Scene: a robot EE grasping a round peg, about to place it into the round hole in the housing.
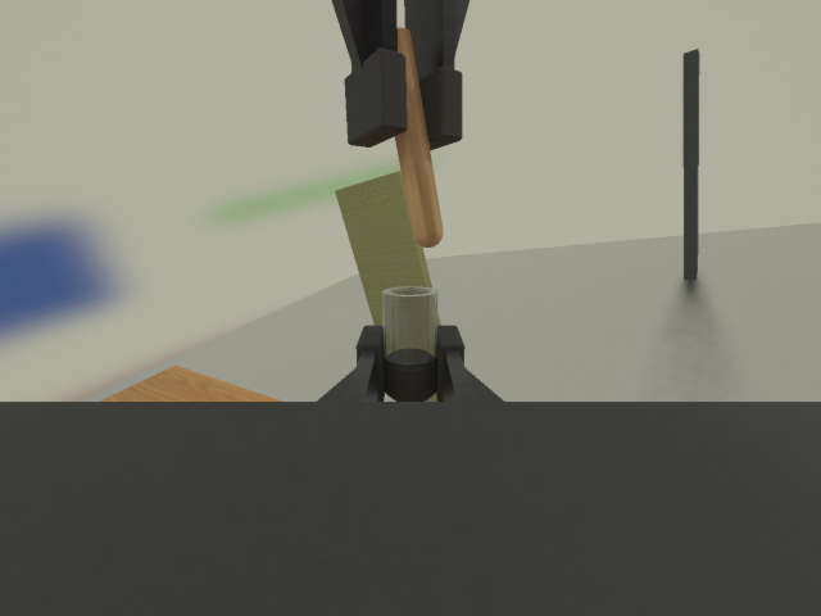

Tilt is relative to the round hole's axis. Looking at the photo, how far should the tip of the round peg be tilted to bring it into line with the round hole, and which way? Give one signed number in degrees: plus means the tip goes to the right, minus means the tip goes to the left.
-11°
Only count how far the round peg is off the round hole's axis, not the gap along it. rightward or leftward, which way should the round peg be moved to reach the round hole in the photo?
leftward
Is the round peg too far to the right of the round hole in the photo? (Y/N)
Y
